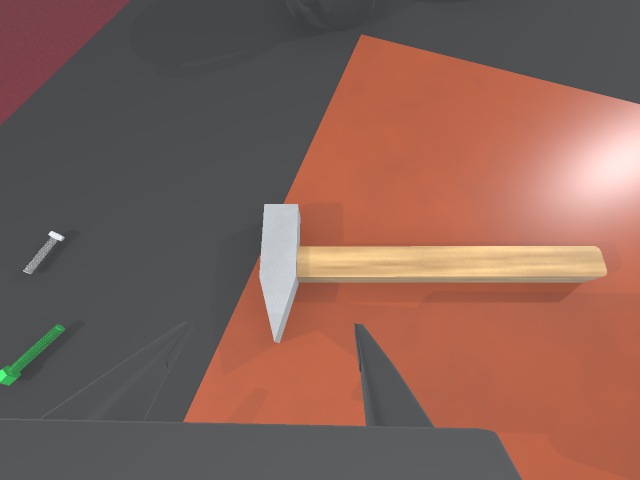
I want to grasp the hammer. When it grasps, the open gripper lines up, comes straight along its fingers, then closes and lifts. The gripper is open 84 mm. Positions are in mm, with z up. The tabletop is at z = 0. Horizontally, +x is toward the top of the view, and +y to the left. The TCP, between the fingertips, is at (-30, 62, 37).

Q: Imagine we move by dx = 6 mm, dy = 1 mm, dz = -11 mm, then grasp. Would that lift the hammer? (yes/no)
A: no

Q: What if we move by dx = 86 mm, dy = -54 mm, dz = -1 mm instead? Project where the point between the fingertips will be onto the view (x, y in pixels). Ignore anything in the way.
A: (368, 181)

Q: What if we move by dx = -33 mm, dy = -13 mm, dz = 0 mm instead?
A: (296, 396)

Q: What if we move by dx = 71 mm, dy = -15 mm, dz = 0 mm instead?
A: (304, 203)
